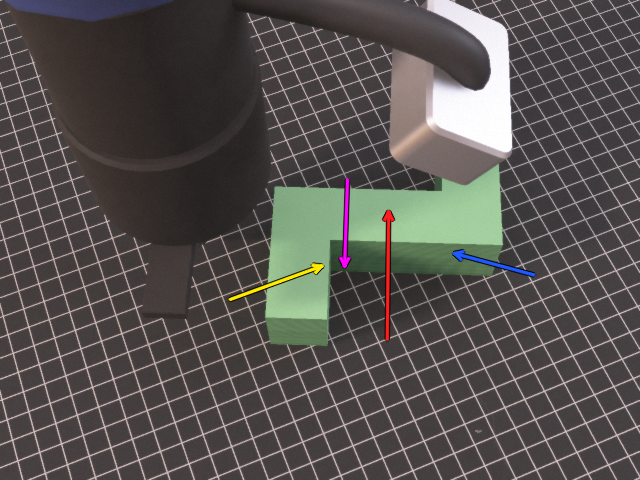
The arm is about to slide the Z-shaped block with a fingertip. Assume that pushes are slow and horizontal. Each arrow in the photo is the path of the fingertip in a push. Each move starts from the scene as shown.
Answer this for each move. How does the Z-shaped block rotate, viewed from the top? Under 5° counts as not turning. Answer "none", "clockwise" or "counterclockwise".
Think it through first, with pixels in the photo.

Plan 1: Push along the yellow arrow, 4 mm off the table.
Center of mass: [385, 231]
Path: [230, 299] to [321, 266]
The line of the push goes through the center of mass.
That leaves almost no lever to turn it.
Answer: none

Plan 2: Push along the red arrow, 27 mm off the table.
Center of mass: [385, 231]
Path: [387, 339] to [388, 211]
Looking along the push, its line passes 1 mm right of the center of mass.
That leaves almost no lever to turn it.
Answer: none

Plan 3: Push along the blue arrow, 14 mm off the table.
Center of mass: [385, 231]
Path: [533, 274] to [454, 253]
The line of the push goes through the center of mass.
That leaves almost no lever to turn it.
Answer: none
